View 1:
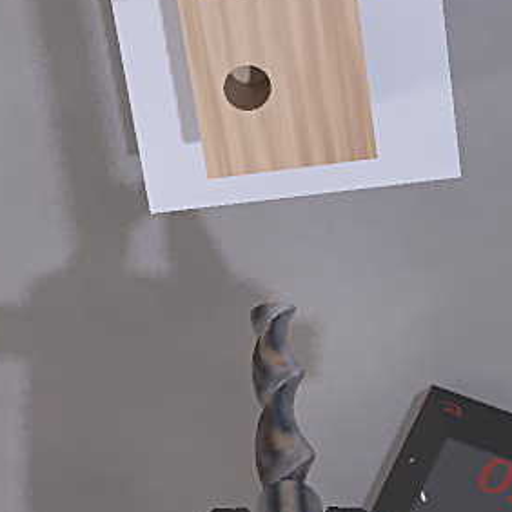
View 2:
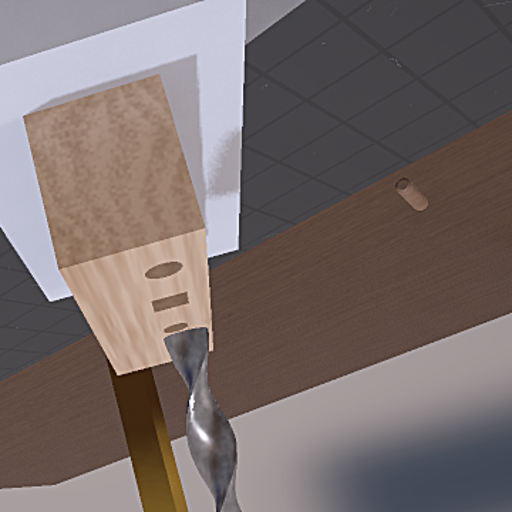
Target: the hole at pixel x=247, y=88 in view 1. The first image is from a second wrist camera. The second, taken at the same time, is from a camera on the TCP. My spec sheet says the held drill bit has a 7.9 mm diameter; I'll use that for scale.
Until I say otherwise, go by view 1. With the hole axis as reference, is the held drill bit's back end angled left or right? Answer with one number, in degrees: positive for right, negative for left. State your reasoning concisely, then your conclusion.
Leading end at [273, 311]
30 mm back along its center line: [281, 416]
If it were straight, that would be at [272, 405]
The difference has a component of 9.5 px right
At about 7.36 px/mm, that's 9.5 / 7.36 = 1.3 mm
Its back end leans asin(1.3 / 30) = 2° that way, so its leading end points left
So: +2

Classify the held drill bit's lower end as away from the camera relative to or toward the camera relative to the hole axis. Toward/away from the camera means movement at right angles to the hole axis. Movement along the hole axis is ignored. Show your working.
View 1: leading end at [273, 311], hole at [247, 88]
View 2: leading end at [185, 333], hole at [163, 270]
Let g be the gap along the axis, d the offset away from view 1's camera, and s the offset to the right in view 1
s ≈ 5.9 mm
In view 1 it looks 36.8 mm out along the axis: 0.23 g + 0.97 d - 0.06 s = 36.8
In view 2 it looks 11.5 mm out along the axis: 0.93 g - 0.35 d - 0.07 s = 11.5
Solving: g = 25.0 mm, d = 32.4 mm
So: away

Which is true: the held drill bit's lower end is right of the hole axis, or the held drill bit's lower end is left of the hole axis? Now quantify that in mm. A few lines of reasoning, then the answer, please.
Leading end at [273, 311], hole at [247, 88]
Gap along the axis ≈ 25.1 mm
Pushed straight in, it lands at [273, 254]
Its miss has a component of 32.3 px right
Scale that way ≈ 5.5 px/mm
Offset = 32.3 / 5.5 = 5.9 mm
So: right, 5.9 mm

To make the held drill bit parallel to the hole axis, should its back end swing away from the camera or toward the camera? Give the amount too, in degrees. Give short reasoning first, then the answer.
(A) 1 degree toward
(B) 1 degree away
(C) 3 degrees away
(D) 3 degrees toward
Leading end at [273, 311]
30 mm back along its center line: [281, 416]
If it were straight, that would be at [272, 405]
The difference has a component of 10.3 px away from the camera
At about 6.32 px/mm, that's 10.3 / 6.32 = 1.6 mm
Its back end leans asin(1.6 / 30) = 3° that way, so its leading end points toward the camera
So: D
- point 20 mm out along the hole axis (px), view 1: [244, 116]
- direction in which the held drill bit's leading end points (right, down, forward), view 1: [0.18, -0.33, 0.93]
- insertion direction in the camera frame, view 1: [0.22, -0.28, 0.93]
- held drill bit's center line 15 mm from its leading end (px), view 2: [205, 415]
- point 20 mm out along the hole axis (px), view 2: [187, 354]
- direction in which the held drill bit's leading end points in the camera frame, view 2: [-0.17, -0.92, 0.34]
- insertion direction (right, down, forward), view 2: [-0.21, -0.93, 0.29]
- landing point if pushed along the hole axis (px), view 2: [150, 206]
